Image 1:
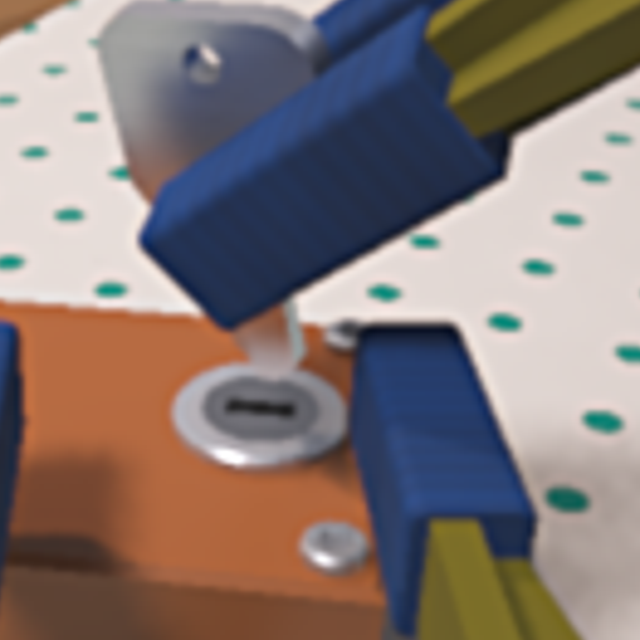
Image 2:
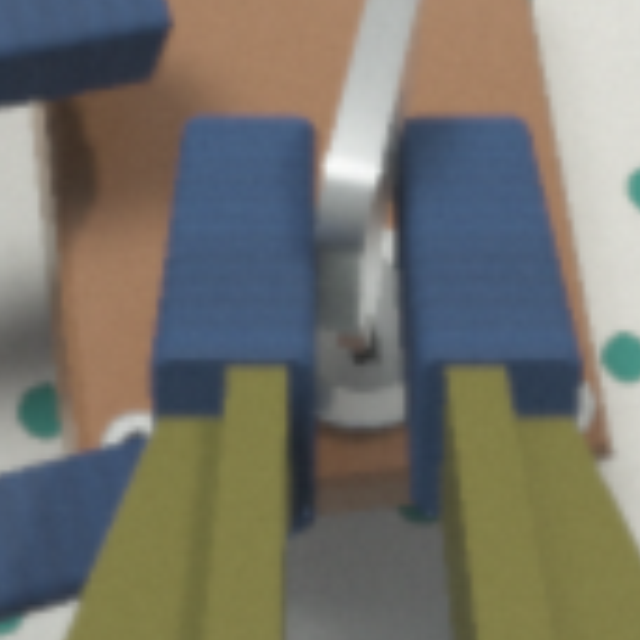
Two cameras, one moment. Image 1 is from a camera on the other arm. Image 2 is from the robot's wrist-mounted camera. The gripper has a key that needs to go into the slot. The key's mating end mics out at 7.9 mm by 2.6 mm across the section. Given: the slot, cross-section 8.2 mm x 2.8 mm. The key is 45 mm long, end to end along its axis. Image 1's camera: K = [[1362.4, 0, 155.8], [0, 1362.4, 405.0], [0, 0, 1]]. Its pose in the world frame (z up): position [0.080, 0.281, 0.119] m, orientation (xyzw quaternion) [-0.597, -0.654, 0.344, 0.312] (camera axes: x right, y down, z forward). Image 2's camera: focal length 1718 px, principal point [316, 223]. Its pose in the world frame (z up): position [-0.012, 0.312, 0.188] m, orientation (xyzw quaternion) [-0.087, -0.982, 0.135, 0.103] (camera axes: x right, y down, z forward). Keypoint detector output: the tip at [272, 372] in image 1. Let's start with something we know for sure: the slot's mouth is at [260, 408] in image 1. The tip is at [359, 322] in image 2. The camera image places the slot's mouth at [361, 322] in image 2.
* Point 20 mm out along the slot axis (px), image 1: [267, 258]
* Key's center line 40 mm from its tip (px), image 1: [210, 58]
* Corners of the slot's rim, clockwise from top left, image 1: [227, 398], [296, 404], [294, 418], [224, 412]
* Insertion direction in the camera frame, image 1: [0.00, 0.82, 0.57]
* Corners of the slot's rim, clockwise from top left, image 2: [341, 282], [369, 280], [381, 361], [352, 364]
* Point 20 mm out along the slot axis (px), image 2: [407, 269]
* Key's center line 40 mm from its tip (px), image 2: [371, 111]
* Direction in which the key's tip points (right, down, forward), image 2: [0.00, 0.43, 0.90]
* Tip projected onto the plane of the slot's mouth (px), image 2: [346, 336]
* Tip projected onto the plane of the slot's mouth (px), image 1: [270, 417]
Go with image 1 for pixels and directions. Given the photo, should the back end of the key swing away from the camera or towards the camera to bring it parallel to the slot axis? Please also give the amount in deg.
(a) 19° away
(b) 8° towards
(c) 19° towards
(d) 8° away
d
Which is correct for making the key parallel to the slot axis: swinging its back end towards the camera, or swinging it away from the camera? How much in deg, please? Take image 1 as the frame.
Away, 8°
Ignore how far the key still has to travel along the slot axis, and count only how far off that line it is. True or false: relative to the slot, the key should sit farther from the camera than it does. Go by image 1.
True
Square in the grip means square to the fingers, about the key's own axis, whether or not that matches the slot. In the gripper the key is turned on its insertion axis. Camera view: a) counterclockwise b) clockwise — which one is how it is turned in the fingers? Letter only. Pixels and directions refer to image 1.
b
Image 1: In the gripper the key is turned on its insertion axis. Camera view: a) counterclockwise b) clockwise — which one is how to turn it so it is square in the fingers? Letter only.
a
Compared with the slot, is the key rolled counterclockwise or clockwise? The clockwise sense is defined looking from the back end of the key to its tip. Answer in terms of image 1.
Clockwise
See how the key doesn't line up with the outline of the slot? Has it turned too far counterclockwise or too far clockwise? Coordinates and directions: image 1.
clockwise
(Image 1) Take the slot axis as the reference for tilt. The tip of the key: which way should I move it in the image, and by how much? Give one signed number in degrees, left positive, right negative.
11°
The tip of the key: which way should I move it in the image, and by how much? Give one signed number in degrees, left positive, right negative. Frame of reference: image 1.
11°
